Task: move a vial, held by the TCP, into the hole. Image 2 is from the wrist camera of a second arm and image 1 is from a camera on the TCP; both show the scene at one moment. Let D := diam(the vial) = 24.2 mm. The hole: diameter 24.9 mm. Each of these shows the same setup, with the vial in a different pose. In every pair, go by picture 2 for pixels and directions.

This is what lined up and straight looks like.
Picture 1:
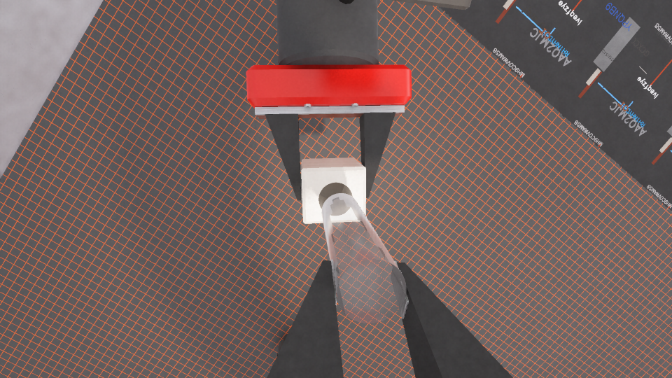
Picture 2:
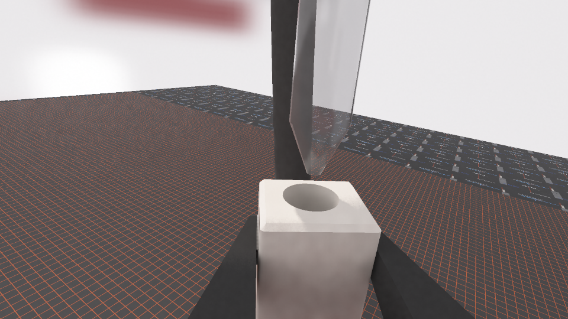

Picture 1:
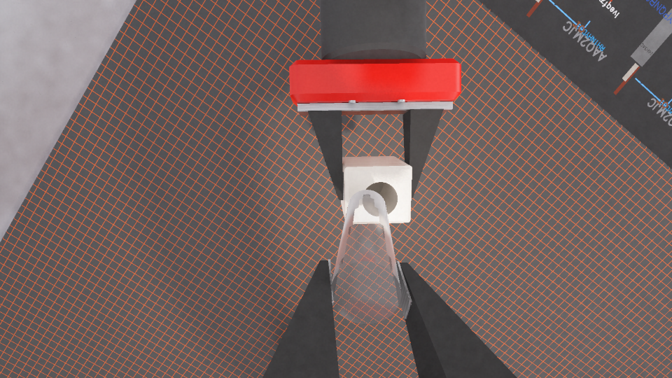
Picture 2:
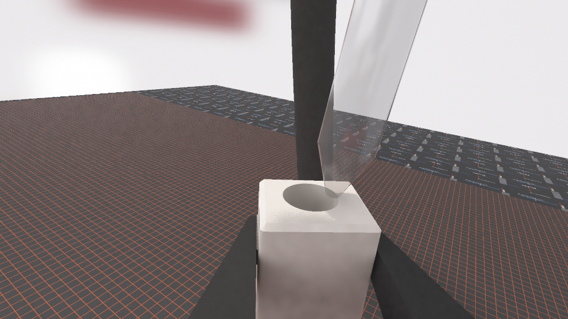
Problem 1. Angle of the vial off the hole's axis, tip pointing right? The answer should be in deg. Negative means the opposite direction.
-7

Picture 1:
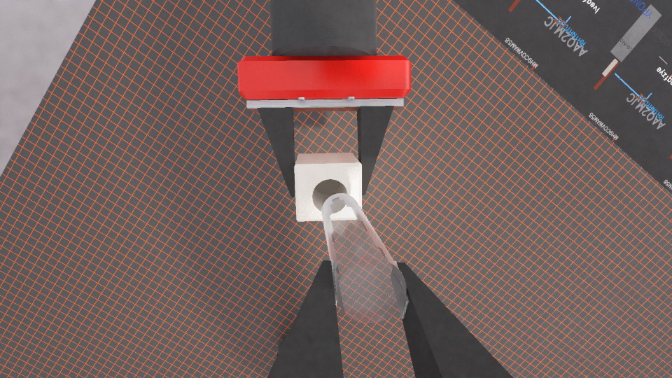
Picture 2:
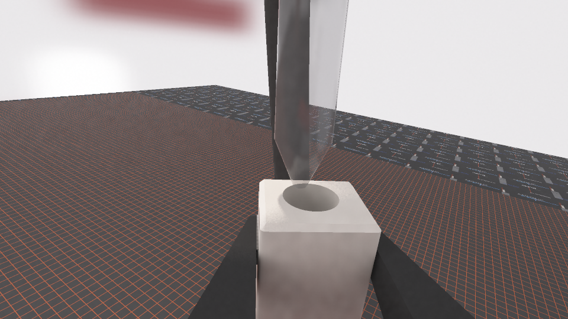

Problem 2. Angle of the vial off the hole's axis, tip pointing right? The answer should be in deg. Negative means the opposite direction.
1

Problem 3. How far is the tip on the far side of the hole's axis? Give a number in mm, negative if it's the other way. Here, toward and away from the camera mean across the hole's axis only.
2.9

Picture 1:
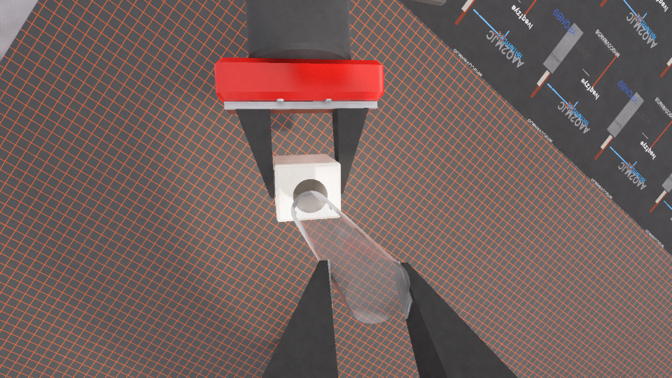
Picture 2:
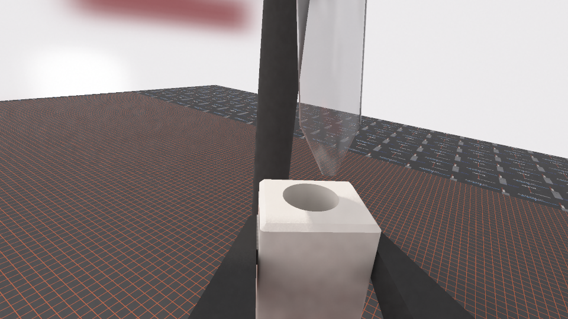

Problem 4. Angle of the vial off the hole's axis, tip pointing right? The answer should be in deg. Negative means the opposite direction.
7

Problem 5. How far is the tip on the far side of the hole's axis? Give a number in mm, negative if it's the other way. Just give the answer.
1.8
